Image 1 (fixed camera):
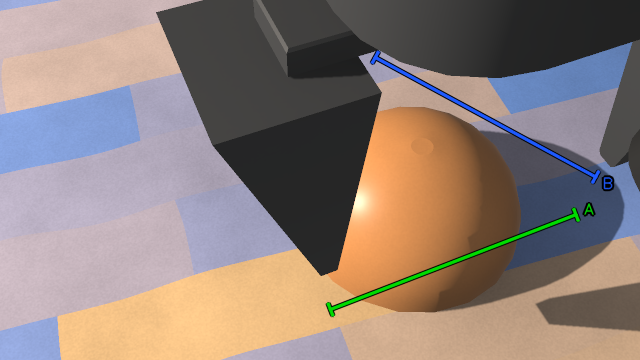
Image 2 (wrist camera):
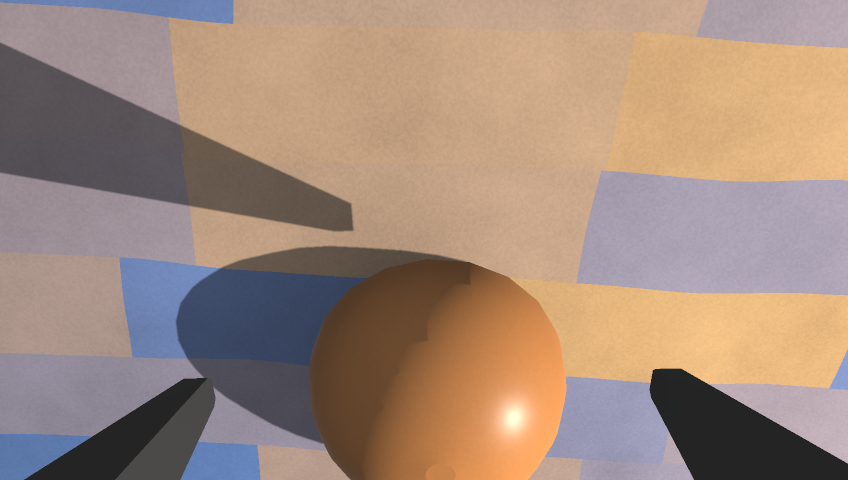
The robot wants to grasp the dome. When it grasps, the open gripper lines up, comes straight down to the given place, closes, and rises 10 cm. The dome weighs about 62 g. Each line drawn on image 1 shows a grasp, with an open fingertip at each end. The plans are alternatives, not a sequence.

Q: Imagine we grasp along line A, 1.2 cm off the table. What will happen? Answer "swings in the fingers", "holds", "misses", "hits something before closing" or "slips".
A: slips

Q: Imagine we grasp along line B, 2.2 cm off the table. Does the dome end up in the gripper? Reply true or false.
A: false
